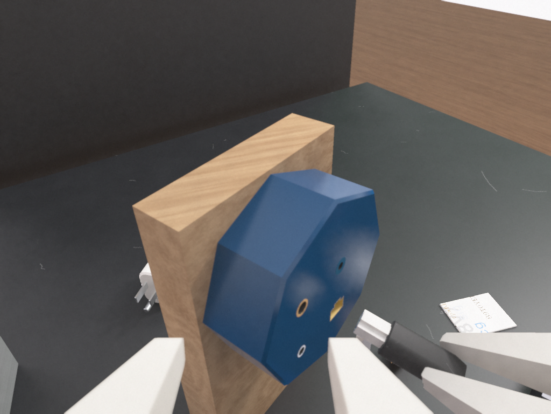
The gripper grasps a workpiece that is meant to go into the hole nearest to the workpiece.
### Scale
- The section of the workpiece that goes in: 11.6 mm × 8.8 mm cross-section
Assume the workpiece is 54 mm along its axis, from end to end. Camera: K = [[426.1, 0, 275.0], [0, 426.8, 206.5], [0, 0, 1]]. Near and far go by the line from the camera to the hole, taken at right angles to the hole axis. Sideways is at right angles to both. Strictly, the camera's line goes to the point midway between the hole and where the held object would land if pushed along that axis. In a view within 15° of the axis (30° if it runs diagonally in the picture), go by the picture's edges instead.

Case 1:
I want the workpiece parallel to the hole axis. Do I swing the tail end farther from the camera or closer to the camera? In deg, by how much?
closer, 19°

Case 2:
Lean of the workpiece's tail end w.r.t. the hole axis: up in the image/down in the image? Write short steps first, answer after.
Tip at [358, 320]
30 mm back along its center line: [413, 352]
If it were straight, that would be at [415, 351]
The difference has a component of 2.0 px down in the image
At about 2.09 px/mm, that's 2.0 / 2.09 = 1.0 mm
Its tail end leans asin(1.0 / 30) = 2° that way, so its tip points up in the image
=> down

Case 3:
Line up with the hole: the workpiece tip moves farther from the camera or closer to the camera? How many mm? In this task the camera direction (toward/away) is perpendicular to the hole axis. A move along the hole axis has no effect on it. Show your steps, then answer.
Tip at [358, 320], hole at [336, 308]
Gap along the axis ≈ 13.1 mm
Pushed straight in, it lands at [336, 308]
Its miss has a component of 0.0 px farther from the camera
Scale that way ≈ 0.59 px/mm
Offset = 0.0 / 0.59 = 0.0 mm
=> 0.0 mm

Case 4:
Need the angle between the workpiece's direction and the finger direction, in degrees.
34°

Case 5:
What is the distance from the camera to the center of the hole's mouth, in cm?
23.3 cm

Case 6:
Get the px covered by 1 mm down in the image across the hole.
1.9

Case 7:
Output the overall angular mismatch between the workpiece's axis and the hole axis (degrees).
19°
